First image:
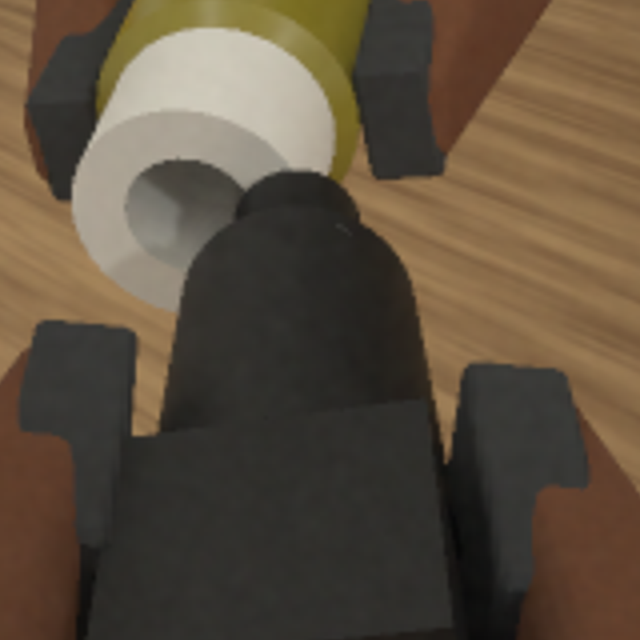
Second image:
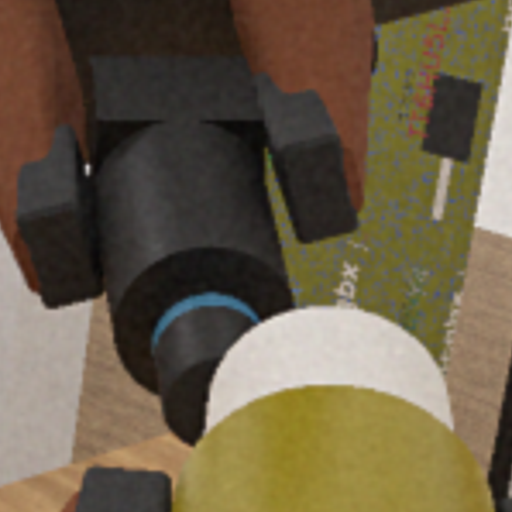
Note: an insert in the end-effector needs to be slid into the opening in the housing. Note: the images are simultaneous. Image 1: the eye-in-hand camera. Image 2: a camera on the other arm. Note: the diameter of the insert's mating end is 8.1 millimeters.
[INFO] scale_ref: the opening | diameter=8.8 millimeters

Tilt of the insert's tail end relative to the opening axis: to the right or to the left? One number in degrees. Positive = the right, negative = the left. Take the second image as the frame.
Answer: -9.3

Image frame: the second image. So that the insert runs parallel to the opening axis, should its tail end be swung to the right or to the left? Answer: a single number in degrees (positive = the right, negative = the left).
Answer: 9.3

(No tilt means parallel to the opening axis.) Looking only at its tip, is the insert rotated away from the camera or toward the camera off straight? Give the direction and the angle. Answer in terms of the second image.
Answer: Away from the camera, 3.5°

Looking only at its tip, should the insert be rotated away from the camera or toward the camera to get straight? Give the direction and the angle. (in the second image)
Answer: Toward the camera, 3.5°

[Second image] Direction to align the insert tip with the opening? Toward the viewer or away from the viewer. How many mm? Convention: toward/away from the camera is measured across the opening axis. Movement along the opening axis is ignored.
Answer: 0.3 mm toward
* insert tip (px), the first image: [297, 222]
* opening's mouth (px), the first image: [190, 216]
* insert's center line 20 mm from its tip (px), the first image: [298, 408]
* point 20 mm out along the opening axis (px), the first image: [118, 416]
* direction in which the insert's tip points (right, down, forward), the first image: [0.09, -0.36, 0.93]
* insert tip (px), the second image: [220, 405]
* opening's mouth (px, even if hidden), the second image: [327, 413]
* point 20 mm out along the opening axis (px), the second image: [324, 283]
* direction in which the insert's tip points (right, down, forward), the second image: [0.07, 0.42, -0.90]
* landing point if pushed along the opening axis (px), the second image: [220, 412]
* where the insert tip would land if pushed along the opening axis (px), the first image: [298, 215]

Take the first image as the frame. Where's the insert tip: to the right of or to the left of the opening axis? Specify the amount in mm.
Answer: 6.7 mm right

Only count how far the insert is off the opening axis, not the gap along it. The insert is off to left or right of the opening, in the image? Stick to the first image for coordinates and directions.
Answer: Right
